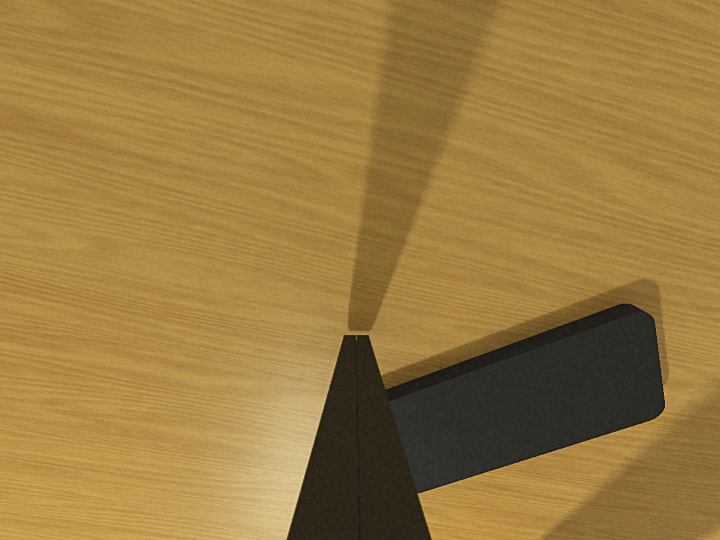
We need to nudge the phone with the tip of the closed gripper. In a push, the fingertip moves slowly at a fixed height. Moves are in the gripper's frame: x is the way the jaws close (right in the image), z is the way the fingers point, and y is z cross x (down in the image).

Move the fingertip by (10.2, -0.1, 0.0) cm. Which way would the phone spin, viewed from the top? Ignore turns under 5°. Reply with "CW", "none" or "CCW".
CW

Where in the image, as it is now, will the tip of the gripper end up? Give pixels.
(565, 341)

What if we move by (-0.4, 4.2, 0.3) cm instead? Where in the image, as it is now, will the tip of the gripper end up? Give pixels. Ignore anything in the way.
(347, 403)

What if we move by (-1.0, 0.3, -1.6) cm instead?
(333, 367)
